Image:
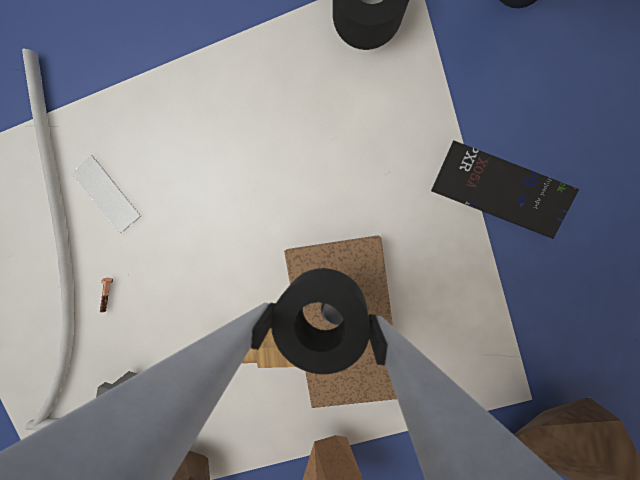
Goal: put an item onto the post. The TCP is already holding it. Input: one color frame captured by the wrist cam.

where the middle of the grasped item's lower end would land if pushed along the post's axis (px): (324,307)
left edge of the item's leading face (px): (283,306)
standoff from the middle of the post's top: 1 mm
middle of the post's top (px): (337,311)
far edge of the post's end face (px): (336,324)
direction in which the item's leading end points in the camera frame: [0.12, -0.11, 0.99]
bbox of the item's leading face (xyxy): [283, 268, 366, 348]
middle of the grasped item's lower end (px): (324,309)
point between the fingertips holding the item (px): (321,316)
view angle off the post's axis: 23 degrees
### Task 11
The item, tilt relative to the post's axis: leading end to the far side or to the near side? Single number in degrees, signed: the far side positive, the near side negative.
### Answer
0
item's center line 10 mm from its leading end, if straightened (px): (323,319)
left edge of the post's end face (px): (323,310)
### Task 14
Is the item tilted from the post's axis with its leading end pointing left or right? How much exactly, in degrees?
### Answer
4 degrees right
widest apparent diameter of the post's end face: 28 px
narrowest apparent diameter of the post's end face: 26 px
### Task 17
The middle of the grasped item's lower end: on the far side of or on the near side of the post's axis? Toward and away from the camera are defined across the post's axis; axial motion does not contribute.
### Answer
near side
